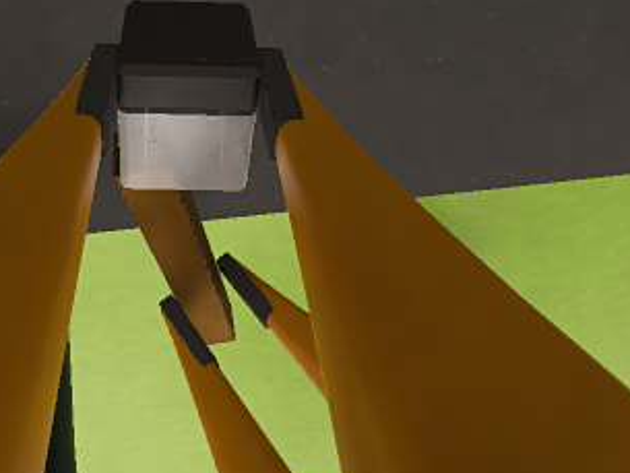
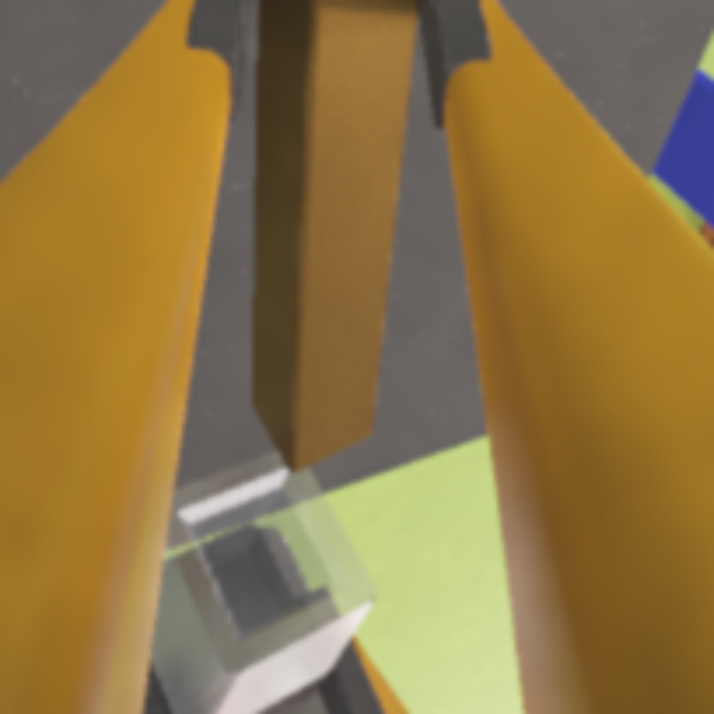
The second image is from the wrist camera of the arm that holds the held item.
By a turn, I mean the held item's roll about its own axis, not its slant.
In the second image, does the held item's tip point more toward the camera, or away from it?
Away

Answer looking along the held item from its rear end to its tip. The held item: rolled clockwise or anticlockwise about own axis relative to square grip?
Anticlockwise

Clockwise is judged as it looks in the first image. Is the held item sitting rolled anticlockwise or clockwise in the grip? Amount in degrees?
Clockwise, 30°

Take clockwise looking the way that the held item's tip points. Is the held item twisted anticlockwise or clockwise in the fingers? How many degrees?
Anticlockwise, 30°
